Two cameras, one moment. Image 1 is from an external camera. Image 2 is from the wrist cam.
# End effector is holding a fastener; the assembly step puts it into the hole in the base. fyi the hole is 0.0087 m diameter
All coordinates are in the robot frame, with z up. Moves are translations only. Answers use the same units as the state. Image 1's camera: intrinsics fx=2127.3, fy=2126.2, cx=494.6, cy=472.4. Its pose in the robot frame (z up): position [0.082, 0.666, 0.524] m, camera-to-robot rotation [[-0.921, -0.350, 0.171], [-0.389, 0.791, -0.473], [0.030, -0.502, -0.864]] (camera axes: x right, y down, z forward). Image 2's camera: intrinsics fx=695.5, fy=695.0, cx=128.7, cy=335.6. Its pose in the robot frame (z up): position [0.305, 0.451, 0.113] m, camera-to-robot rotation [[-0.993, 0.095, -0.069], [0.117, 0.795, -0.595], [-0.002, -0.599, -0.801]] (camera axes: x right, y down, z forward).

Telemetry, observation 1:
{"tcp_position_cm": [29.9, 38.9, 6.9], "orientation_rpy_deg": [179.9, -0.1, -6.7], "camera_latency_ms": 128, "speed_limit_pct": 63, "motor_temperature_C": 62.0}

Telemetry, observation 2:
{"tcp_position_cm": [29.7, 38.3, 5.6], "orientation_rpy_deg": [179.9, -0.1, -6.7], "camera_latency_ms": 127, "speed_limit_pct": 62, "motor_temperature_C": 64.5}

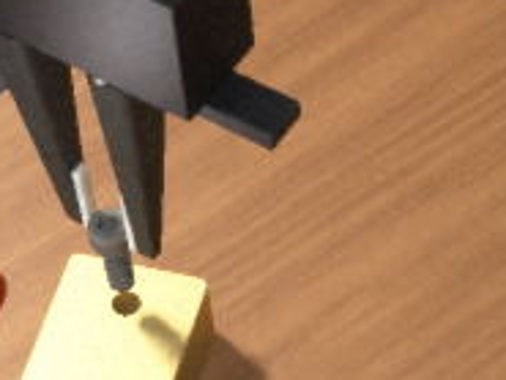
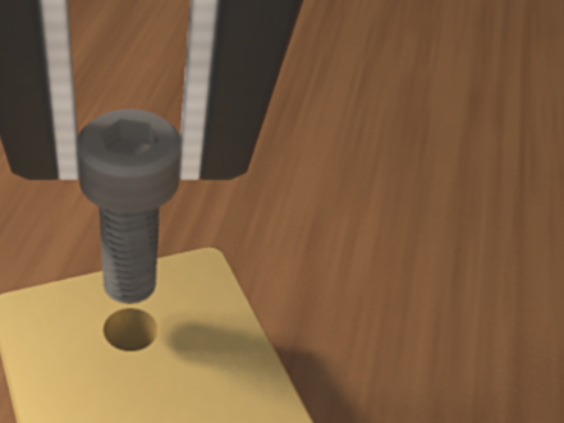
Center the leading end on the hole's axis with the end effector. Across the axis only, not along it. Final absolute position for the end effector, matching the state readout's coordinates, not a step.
[29.7, 38.3, 5.6]
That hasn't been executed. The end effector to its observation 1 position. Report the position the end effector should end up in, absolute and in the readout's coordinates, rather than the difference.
[29.9, 38.9, 6.9]
